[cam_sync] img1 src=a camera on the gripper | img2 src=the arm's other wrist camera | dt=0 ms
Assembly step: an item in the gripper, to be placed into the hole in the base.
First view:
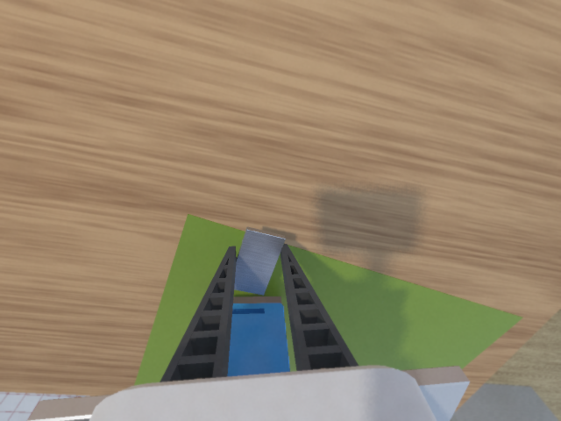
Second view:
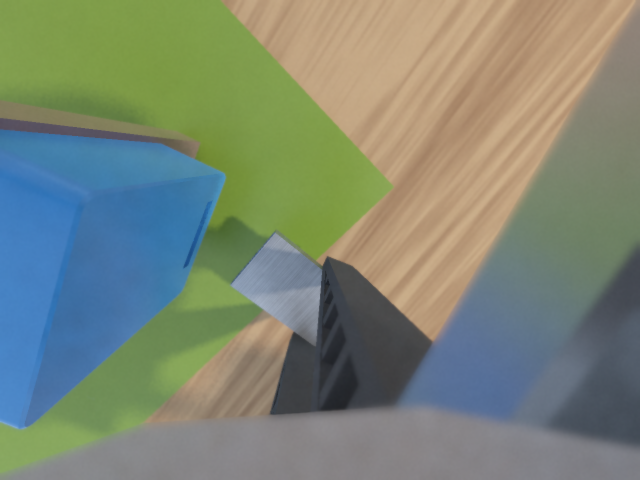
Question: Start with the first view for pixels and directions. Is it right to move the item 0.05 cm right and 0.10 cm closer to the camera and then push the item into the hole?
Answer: Not yet. Tilt the item's back end 16° left and 4° closer to the camera, pivoting on its tip. Then make that move, and slide it straight in.
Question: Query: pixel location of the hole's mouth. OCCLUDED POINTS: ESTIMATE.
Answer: [246, 311]
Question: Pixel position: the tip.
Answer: [245, 289]
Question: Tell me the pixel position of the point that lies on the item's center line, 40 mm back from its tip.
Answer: [264, 237]
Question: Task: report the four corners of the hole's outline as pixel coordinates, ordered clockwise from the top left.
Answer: [229, 309], [264, 308], [264, 313], [228, 314]
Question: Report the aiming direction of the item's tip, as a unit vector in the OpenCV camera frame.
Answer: [-0.32, 0.87, 0.38]
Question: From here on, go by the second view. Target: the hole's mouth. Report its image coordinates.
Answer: [197, 235]
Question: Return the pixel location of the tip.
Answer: [252, 257]
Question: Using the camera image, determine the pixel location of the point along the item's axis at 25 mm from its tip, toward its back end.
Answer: [312, 302]
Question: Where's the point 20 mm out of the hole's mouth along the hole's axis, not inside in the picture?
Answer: [256, 262]
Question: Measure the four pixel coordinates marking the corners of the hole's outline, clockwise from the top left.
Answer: [207, 202], [212, 200], [188, 265], [182, 269]
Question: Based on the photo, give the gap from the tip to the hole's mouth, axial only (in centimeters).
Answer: 1.82 cm
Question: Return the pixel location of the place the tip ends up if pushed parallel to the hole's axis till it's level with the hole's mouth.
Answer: [199, 233]
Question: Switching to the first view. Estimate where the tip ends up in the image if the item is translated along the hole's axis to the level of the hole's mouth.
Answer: [245, 310]
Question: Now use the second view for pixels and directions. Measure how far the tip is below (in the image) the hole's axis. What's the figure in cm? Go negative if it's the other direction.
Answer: -0.09
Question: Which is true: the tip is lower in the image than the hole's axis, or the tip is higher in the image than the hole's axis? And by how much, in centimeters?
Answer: higher, 0.09 cm
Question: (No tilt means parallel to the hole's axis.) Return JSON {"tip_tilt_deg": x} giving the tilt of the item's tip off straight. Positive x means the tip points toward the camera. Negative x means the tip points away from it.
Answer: {"tip_tilt_deg": 10}
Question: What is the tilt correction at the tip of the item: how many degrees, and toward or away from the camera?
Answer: 10° away from the camera
